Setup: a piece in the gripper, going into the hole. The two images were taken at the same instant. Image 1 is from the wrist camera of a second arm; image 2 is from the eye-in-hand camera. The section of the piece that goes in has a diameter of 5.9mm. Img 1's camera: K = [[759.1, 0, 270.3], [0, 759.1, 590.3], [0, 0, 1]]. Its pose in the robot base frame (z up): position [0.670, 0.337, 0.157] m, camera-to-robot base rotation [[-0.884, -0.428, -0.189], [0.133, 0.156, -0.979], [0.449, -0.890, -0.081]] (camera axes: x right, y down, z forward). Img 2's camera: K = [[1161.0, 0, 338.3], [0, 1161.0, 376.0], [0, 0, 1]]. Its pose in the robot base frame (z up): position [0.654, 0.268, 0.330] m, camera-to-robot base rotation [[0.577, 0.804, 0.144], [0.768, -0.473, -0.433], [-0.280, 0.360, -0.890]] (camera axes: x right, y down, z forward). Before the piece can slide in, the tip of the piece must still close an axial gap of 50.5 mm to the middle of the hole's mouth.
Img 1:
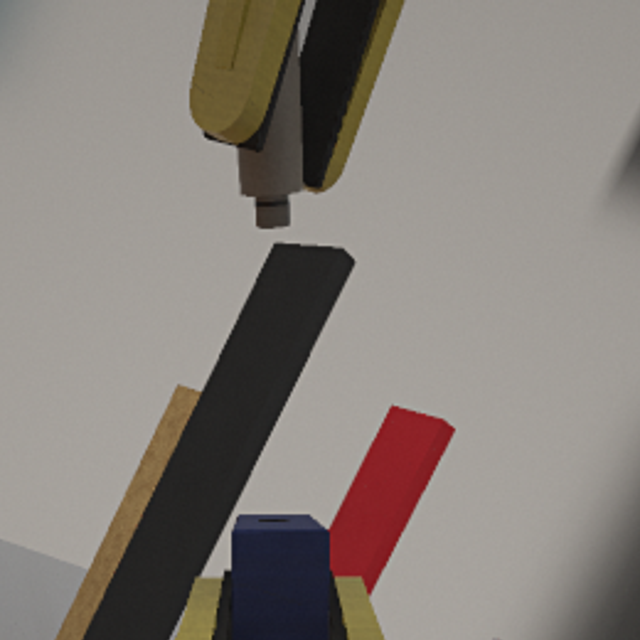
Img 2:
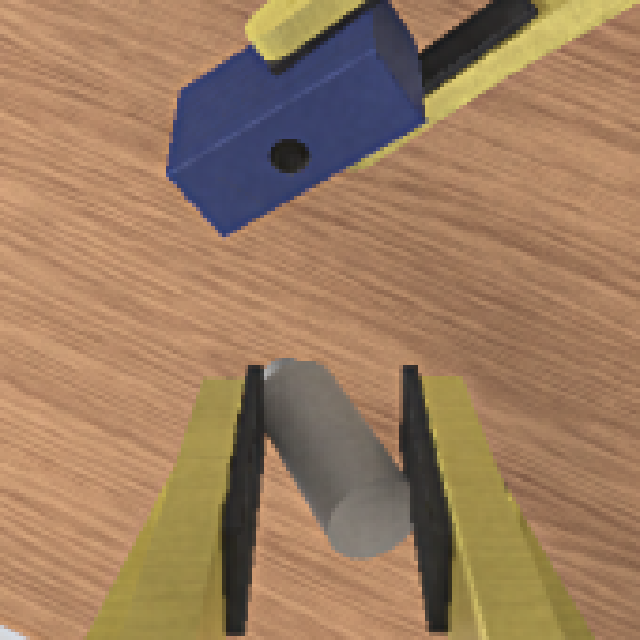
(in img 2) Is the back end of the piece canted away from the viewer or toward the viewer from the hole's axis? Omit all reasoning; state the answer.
Toward
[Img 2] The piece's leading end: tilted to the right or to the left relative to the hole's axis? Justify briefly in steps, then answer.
Leading end at (282, 376)
20 mm back along its center line: (341, 468)
If it were straight, that would be at (278, 498)
The difference has a component of 61.8 px to the right
At about 8.87 px/mm, that's 61.8 / 8.87 = 7.0 mm
Its back end leans asin(7.0 / 20) = 20° that way, so its leading end points to the left
Final answer: Left
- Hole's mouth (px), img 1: (273, 520)
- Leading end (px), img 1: (273, 226)
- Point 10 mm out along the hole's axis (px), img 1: (273, 464)
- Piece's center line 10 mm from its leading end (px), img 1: (270, 159)
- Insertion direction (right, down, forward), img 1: [0.01, 0.99, 0.16]
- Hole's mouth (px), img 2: (289, 156)
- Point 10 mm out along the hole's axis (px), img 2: (288, 193)
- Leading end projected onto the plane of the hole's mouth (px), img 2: (288, 155)
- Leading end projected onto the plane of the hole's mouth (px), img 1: (274, 520)
